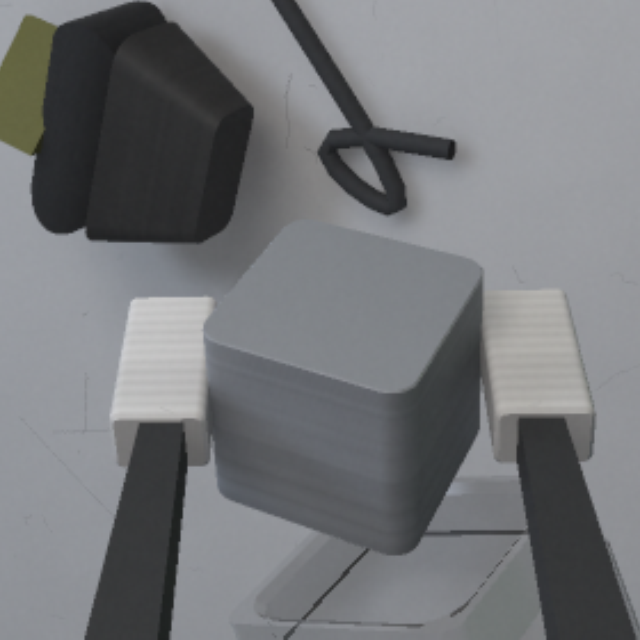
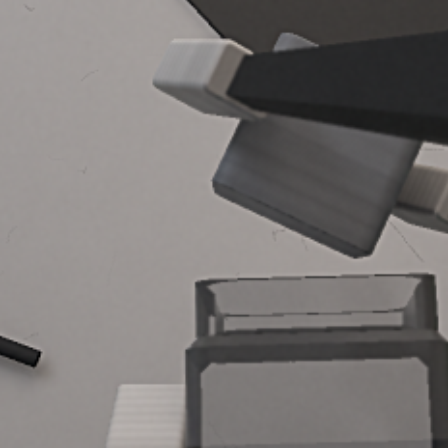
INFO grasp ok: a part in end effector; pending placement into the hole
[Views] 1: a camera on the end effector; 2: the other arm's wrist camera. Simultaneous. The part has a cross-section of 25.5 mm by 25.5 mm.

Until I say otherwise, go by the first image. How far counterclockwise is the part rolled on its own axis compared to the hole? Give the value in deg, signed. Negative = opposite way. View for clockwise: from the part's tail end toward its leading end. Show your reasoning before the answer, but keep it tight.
Across its leading end, its midline runs from [257, 425] to [449, 488]
Matched to the hole, that would run from [261, 420] to [446, 494]
So it's rolled about 5° counterclockwise
Final answer: 5
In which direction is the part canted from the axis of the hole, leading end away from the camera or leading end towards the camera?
away
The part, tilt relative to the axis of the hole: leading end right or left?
left
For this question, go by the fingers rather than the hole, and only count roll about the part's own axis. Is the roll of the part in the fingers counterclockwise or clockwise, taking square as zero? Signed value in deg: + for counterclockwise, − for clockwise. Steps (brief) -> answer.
Across its leading end, its midline runs from [257, 425] to [449, 488]
Square in the fingers, that would run from [245, 457] to [456, 454]
So it's rolled about 25° clockwise
Final answer: -25
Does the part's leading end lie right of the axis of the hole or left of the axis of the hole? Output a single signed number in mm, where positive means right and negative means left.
-1.9
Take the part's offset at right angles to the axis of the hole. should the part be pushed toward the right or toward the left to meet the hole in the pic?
toward the right
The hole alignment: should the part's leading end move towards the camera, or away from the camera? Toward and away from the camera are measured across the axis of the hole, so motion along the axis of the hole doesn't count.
towards
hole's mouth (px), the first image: [402, 547]
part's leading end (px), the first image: [350, 455]
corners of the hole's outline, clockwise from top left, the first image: [367, 489], [553, 483], [445, 619], [247, 611]
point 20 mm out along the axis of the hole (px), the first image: [345, 396]
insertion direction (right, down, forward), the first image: [0.35, 0.93, 0.11]
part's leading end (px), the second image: [287, 222]
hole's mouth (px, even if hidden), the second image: [313, 297]
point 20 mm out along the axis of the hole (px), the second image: [308, 168]
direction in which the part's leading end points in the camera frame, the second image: [-0.42, 0.90, -0.07]
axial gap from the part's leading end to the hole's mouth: 11.8 mm
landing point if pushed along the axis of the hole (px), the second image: [290, 298]
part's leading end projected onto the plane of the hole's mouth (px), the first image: [383, 542]
